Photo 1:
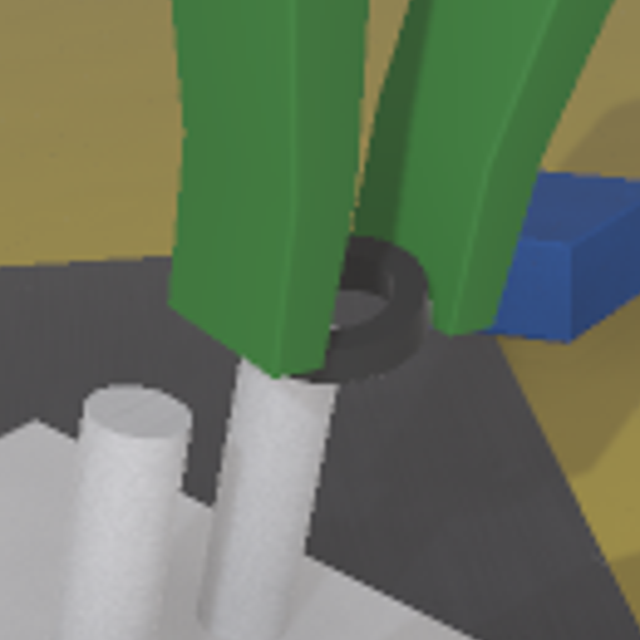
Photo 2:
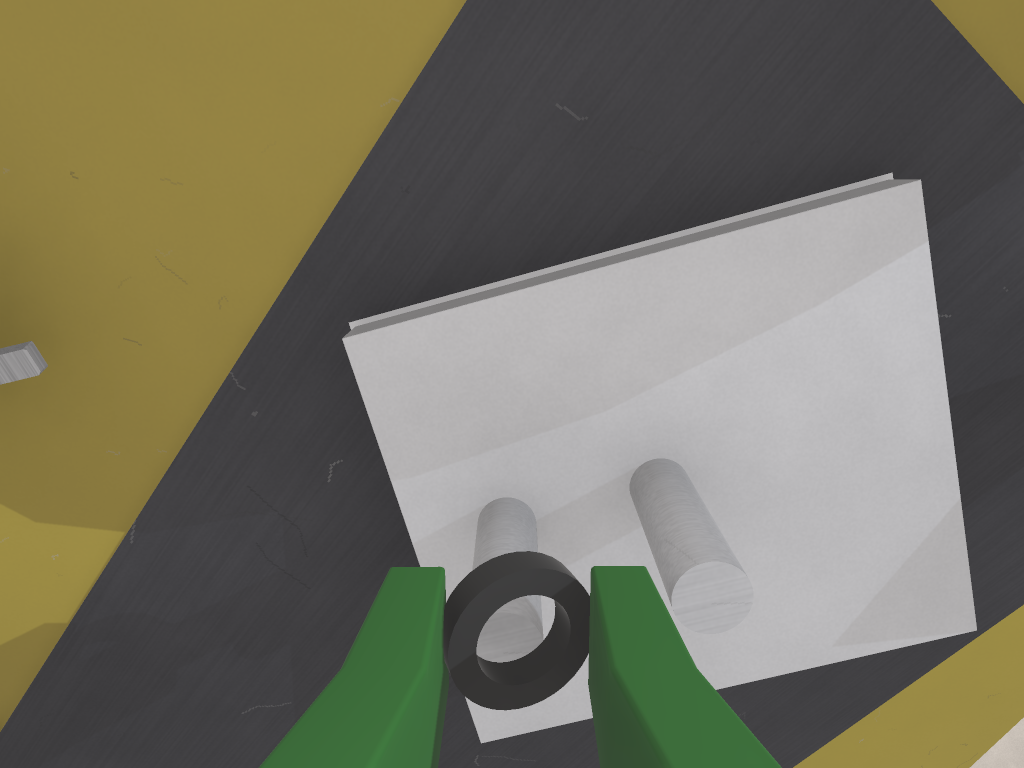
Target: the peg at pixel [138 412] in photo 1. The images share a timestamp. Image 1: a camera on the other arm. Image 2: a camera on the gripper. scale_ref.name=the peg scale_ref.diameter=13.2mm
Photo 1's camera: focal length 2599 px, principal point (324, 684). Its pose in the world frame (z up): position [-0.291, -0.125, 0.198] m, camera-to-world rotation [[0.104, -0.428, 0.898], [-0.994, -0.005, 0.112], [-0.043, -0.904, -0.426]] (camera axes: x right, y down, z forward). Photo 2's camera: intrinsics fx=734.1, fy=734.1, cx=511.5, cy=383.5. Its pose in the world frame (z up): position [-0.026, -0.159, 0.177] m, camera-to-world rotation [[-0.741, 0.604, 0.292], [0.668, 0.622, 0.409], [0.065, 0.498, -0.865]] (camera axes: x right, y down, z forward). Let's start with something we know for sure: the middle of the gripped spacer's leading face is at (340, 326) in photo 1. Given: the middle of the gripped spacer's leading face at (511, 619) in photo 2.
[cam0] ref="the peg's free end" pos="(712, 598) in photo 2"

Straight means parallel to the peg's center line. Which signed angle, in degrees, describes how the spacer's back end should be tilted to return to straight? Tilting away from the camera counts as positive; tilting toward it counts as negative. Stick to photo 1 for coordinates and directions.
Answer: +14°
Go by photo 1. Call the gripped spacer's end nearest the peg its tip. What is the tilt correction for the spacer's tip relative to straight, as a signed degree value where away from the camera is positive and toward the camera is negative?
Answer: -14°
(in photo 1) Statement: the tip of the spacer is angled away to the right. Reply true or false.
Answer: true
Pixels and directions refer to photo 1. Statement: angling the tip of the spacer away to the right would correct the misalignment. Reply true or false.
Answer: false
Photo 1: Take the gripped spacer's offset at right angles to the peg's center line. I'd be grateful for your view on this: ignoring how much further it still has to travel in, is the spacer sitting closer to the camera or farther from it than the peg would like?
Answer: farther
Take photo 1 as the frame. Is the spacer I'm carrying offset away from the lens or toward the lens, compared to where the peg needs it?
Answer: It's offset away from the lens.
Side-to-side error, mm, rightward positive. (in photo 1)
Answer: 22.9 mm
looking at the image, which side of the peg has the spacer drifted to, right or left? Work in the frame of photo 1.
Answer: right
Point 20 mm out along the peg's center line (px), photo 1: (161, 262)
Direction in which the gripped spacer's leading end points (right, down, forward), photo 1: [0.10, 0.68, 0.72]
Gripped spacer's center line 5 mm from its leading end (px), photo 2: (522, 638)
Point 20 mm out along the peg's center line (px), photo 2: (750, 679)
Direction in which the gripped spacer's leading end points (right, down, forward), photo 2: [-0.35, -0.25, 0.90]
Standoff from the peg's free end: 5.4 mm
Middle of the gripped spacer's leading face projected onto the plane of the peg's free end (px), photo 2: (511, 600)
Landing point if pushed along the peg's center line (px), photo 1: (333, 364)
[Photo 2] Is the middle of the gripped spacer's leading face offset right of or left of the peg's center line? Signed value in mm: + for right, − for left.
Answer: -31.6
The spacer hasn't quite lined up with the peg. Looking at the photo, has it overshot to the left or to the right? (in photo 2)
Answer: It has overshot to the left.
